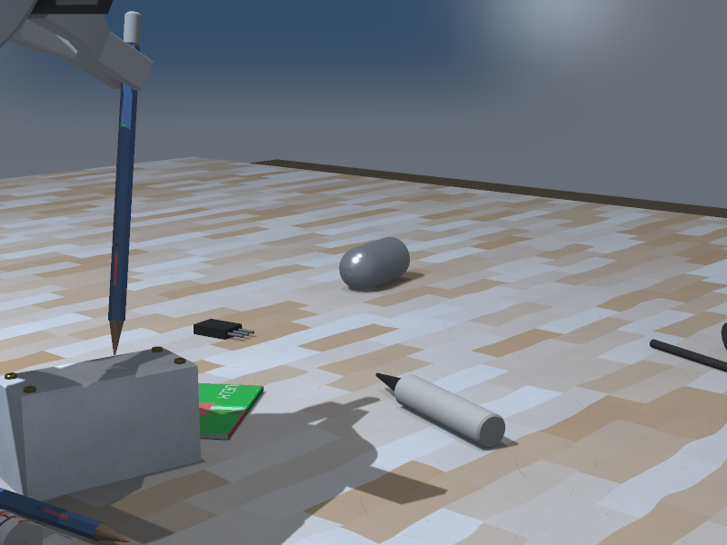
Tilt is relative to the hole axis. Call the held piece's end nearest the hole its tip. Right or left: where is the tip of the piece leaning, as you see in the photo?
left
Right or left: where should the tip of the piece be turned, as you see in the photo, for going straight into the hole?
right
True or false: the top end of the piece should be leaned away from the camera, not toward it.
False
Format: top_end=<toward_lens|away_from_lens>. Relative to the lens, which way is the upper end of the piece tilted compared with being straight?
top_end=away_from_lens
